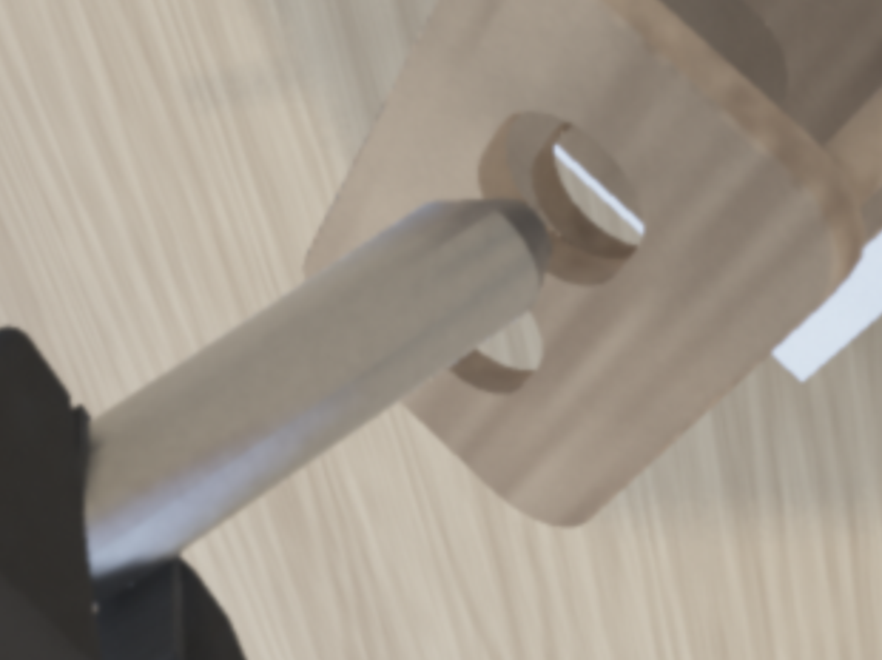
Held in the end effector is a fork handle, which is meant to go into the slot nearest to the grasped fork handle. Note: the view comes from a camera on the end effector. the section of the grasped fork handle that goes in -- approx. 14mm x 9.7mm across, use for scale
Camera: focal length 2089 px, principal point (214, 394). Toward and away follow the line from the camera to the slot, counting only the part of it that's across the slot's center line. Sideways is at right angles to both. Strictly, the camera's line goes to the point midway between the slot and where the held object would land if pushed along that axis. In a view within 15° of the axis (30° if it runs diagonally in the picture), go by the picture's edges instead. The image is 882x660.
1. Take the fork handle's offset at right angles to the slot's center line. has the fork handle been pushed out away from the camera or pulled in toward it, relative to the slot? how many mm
pulled in toward the camera, 3.8 mm
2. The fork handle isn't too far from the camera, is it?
No, it isn't.
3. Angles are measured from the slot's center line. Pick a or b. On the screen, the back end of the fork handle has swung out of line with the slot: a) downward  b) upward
b
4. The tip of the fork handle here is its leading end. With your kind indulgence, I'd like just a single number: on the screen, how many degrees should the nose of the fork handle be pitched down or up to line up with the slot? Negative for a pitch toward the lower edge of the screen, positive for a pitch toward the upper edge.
+8°
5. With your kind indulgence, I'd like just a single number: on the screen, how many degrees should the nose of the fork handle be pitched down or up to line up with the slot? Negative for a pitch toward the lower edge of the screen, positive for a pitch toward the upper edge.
+8°
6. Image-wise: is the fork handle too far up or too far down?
Too far up
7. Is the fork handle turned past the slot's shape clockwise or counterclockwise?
clockwise
